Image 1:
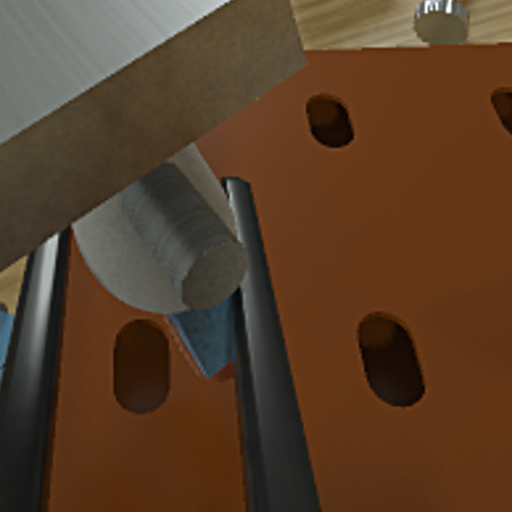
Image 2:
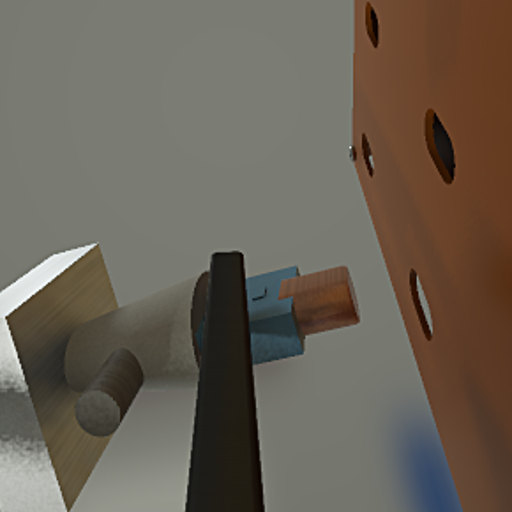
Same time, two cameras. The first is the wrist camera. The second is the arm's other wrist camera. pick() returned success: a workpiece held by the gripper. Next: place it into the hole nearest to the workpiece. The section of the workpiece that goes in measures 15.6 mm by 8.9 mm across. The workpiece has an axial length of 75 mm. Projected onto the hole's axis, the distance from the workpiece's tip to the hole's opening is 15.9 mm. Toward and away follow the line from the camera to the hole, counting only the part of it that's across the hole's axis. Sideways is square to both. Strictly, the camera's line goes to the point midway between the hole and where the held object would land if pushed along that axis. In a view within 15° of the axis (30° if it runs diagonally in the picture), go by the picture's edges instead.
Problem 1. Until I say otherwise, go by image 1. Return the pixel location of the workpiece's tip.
(207, 338)
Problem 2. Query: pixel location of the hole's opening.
(141, 364)
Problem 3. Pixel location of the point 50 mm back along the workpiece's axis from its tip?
(106, 124)
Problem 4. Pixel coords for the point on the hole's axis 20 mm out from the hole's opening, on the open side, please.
(134, 294)
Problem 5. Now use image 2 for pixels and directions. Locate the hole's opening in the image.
(420, 303)
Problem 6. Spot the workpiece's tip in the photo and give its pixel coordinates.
(353, 292)
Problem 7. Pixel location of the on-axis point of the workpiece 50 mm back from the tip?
(131, 344)
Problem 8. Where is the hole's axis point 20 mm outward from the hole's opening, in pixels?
(329, 309)
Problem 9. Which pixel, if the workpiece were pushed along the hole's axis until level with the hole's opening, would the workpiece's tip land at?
(432, 287)
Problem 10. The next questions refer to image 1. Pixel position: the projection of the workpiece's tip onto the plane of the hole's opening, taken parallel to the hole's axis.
(209, 393)
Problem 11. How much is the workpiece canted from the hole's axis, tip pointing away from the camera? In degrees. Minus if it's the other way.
-1
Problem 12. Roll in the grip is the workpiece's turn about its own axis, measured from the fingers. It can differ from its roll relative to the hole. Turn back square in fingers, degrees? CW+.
+29°
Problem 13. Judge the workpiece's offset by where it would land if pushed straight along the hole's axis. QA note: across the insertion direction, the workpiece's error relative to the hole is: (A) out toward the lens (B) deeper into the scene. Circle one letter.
A
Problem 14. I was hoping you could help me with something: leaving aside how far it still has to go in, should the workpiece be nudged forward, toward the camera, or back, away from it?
back
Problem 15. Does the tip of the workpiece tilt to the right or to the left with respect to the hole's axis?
Right
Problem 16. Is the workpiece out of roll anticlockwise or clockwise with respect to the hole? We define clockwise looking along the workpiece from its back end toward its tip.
Anticlockwise
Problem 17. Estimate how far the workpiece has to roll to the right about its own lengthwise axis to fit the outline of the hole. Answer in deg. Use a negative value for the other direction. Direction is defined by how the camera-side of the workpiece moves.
-29
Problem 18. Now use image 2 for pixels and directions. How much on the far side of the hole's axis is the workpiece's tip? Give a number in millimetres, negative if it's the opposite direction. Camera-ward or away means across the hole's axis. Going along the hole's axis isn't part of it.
-12.3
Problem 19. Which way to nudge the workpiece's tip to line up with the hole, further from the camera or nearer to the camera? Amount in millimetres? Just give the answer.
Further, 12.3 mm
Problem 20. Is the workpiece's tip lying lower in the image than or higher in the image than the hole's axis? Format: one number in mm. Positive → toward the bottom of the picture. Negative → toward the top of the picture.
-3.0
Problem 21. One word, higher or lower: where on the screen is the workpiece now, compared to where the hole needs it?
higher
